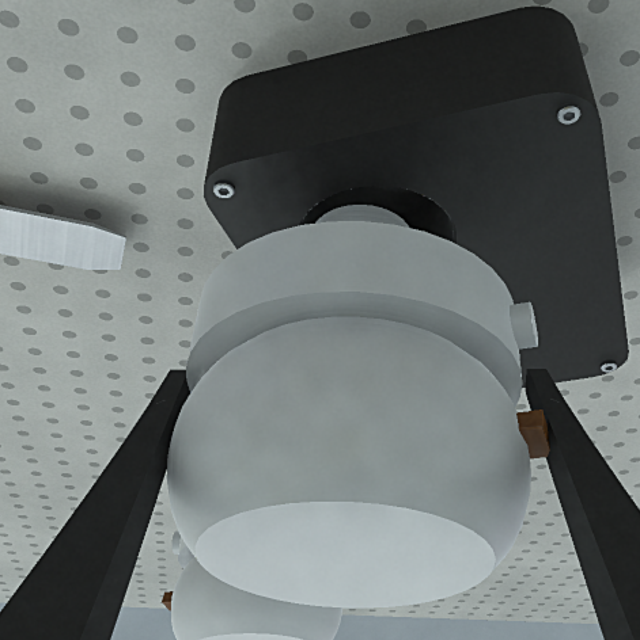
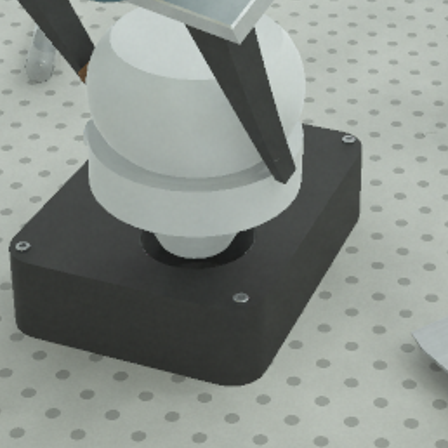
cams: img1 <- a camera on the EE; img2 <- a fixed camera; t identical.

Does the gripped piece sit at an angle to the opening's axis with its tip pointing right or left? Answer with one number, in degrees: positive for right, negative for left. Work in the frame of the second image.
-1.3
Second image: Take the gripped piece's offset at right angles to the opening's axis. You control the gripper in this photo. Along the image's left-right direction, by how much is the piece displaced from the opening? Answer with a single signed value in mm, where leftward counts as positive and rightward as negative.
+0.6 mm
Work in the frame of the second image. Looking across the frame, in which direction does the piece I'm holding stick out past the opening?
To the left.
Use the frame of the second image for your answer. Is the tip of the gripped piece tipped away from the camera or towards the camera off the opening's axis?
Away
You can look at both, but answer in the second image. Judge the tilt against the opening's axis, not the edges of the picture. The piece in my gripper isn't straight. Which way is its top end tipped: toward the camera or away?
Toward the camera.
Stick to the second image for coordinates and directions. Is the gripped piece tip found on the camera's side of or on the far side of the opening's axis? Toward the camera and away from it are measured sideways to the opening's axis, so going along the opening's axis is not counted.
Camera's side
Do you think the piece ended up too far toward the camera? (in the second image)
Yes
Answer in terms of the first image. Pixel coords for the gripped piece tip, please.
(361, 238)
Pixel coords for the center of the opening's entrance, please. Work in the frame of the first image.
(376, 240)
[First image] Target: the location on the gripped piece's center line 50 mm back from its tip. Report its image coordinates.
(350, 473)
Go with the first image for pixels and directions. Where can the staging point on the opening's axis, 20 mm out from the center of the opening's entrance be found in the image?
(377, 320)
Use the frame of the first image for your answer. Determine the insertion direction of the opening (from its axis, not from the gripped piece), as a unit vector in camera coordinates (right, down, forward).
[-0.02, -0.75, 0.66]
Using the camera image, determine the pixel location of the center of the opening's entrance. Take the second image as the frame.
(197, 234)
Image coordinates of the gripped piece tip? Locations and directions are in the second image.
(195, 236)
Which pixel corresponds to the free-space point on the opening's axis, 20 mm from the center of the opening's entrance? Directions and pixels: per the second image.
(196, 175)
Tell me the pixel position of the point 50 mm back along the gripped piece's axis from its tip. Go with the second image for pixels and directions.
(196, 82)
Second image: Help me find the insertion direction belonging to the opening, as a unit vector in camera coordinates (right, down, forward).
[-0.02, 0.88, 0.47]
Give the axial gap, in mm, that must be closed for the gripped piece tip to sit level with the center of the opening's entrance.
3.0 mm
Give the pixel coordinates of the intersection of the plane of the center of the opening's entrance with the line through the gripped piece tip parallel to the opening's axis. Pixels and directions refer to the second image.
(195, 245)
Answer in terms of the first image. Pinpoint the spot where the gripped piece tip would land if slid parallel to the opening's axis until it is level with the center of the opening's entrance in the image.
(361, 227)
